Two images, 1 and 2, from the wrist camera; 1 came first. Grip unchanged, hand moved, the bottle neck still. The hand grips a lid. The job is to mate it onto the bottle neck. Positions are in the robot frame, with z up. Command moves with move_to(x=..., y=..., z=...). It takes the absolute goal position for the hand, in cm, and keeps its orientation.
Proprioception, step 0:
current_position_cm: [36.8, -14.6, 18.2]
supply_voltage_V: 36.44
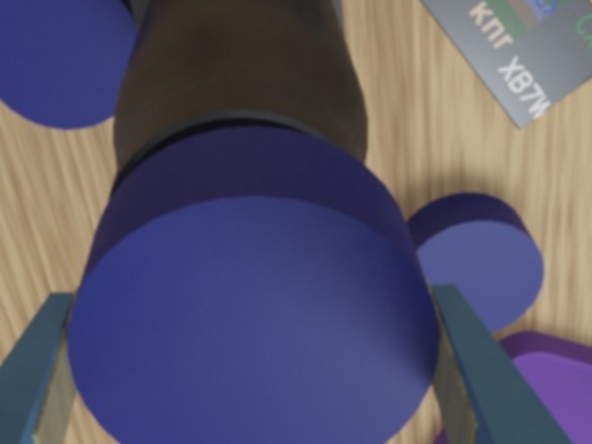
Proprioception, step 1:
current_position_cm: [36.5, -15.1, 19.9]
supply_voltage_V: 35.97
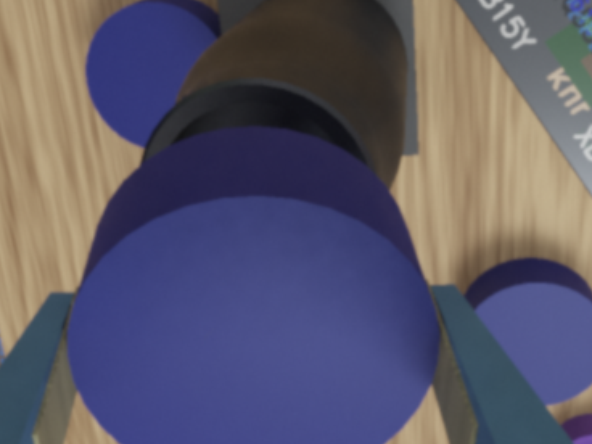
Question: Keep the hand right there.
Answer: move_to(x=36.5, y=-15.1, z=19.9)

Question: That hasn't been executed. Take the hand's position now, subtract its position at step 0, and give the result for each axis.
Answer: [-0.3, -0.5, 1.7]

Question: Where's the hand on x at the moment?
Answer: 36.5
